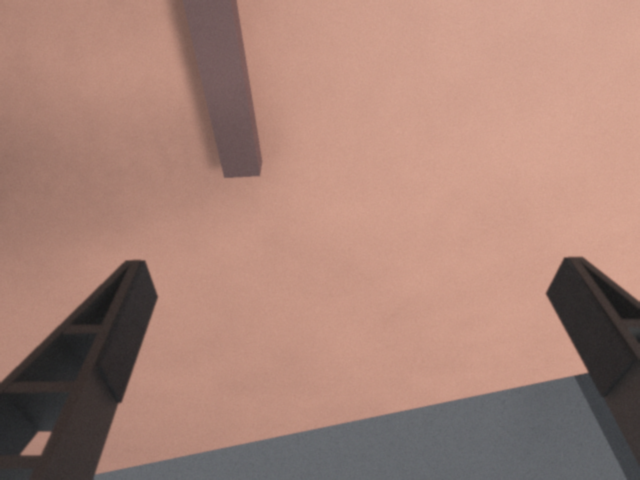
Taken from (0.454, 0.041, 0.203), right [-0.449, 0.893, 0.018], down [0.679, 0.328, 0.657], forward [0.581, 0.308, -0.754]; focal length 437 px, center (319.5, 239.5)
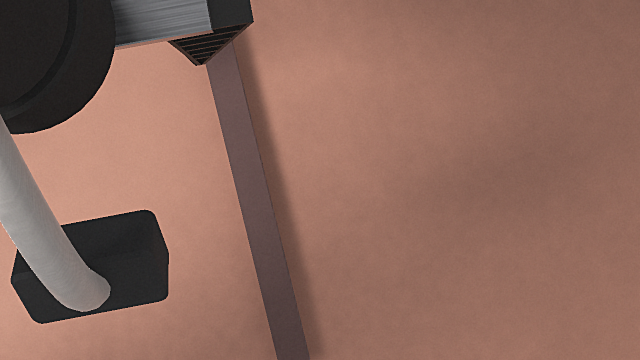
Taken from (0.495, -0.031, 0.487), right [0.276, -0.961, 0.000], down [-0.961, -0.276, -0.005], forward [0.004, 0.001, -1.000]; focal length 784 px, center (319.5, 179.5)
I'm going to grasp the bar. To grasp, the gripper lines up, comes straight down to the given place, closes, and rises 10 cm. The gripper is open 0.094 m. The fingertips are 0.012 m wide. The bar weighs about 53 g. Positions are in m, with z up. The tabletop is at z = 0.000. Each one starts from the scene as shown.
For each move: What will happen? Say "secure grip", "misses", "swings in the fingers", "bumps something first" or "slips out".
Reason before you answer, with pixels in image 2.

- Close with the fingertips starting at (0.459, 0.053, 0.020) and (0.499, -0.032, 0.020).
Open fingertips: (167, 203) and (323, 178)
Their height above the table: 0.020 m
Way in: clear.
Between the pads: nothing. They close 0.006 m short of it.
Answer: misses

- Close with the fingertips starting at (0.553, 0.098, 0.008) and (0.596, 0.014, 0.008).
Open fingertips: (143, 35) and (293, 5)
Their height above the table: 0.008 m
Way in: clear.
The fingers overlap it by 0.006 m from their tips.
Width at the pads: 0.018 m
Once gripped, the pads press on it head-on.
Weight: about 53 g
Center of mass: (252, 187), 0.104 m horizontally from the middle of where it's gripped
The pads can hold that.
Answer: secure grip

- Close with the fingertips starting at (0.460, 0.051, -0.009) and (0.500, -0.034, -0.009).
Open fingertips: (179, 202) and (326, 178)
Their height above the table: -0.009 m
Way in: a finger hits the table at (174, 193).
Answer: bumps something first

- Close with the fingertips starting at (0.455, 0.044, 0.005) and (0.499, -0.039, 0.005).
Open fingertips: (183, 213) and (333, 181)
Their height above the table: 0.005 m
Way in: clear.
The fingers overlap it by 0.009 m from their tips.
Width at the pads: 0.018 m
Once gripped, the pads press on it head-on.
Weight: about 53 g
Center of mass: (252, 187), 0.007 m horizontally from the middle of where it's gripped
The pads can hold that.
Answer: secure grip

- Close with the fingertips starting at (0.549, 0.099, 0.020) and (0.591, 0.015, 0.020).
Open fingertips: (135, 35) and (290, 7)
Their height above the table: 0.020 m
Way in: clear.
Between the pads: nothing. They close 0.006 m short of it.
Answer: misses
